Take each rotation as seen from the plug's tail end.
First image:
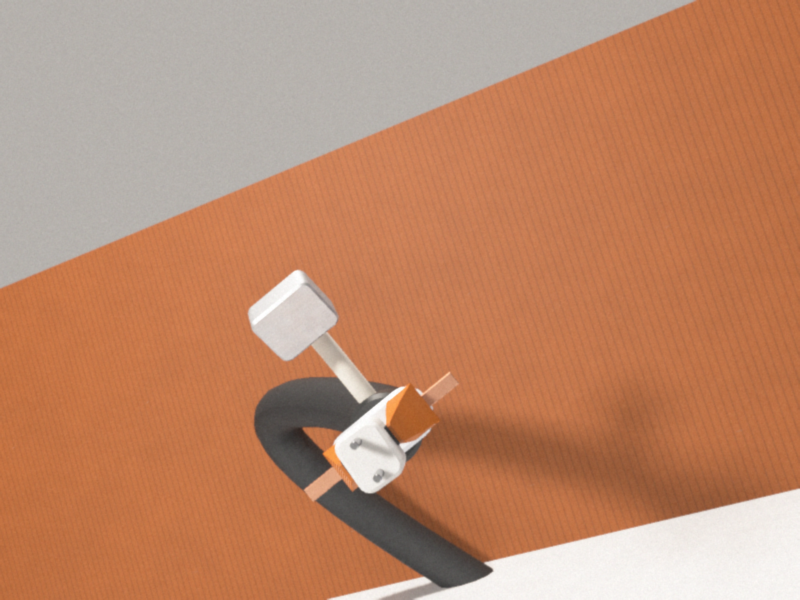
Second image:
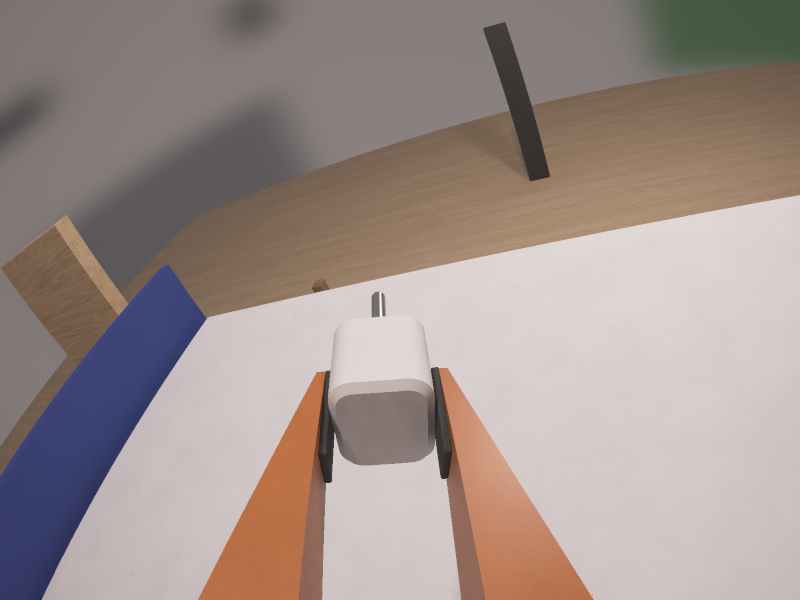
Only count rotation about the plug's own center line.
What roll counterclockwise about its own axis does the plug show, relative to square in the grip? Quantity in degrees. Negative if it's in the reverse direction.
3
